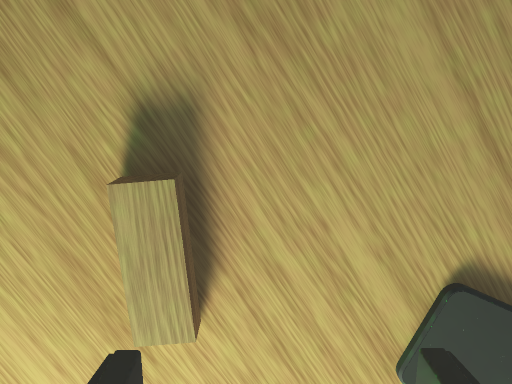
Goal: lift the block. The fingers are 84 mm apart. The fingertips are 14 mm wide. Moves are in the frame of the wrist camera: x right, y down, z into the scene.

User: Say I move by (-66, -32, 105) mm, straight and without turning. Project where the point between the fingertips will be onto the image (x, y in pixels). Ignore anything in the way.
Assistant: (153, 232)

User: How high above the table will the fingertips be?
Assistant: -5 mm

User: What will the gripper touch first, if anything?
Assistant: The table
